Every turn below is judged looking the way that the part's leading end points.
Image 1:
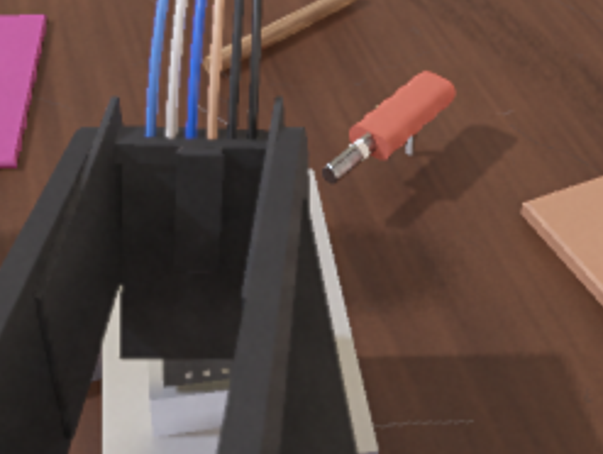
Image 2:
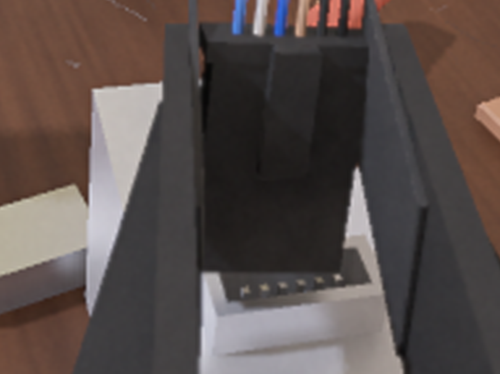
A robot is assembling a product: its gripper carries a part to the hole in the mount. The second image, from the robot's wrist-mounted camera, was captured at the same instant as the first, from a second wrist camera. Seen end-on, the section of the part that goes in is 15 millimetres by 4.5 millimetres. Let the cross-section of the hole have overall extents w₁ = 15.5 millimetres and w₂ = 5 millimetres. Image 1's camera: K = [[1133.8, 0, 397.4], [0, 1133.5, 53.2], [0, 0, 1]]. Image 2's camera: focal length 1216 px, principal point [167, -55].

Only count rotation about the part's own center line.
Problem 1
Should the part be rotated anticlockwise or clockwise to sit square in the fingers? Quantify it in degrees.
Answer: 8° clockwise

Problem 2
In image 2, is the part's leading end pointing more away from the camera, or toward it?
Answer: away
